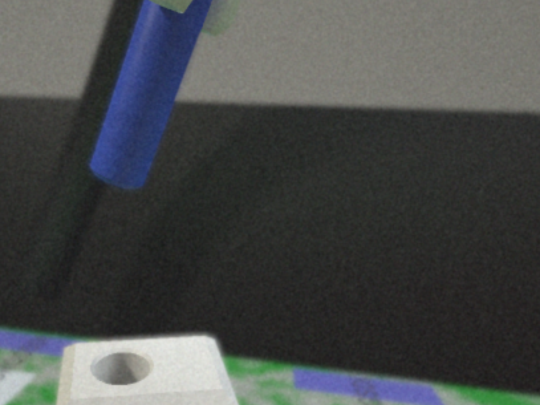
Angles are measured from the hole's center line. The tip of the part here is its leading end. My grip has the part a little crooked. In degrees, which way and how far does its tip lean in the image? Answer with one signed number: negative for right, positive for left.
21°
